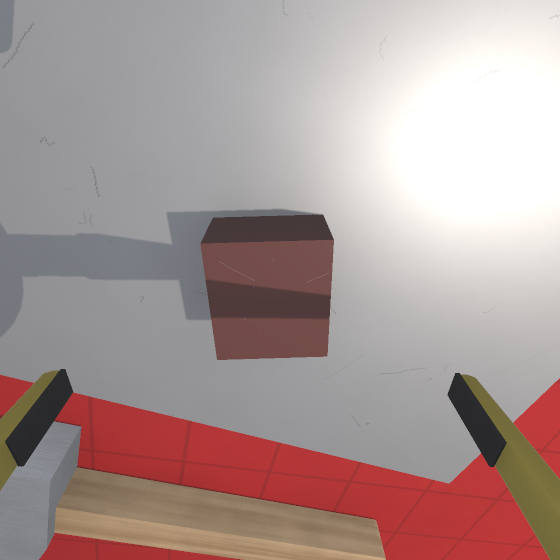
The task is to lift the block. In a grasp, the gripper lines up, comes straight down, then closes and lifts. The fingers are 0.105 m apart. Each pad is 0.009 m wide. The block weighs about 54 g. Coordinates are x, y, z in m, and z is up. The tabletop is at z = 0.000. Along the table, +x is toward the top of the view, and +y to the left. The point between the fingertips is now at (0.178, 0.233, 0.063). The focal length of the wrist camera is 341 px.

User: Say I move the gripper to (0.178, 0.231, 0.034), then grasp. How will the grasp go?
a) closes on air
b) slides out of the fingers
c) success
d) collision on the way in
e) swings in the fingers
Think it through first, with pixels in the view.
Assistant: Open fingertips: (118, 319) and (418, 323)
Their height above the table: 0.034 m
Way in: clear.
Between the pads: nothing. They close 0.007 m short of it.
Answer: a
